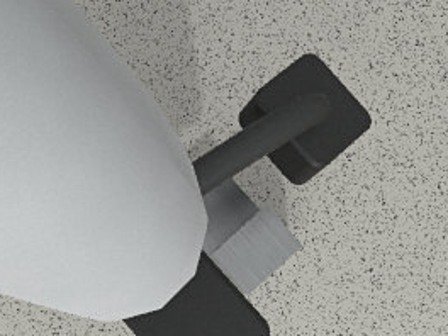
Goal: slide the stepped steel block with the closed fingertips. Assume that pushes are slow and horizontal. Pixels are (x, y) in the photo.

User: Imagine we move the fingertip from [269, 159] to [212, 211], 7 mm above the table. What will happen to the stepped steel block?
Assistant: It slides, and turns counterclockwise by about 35° (seen from above).
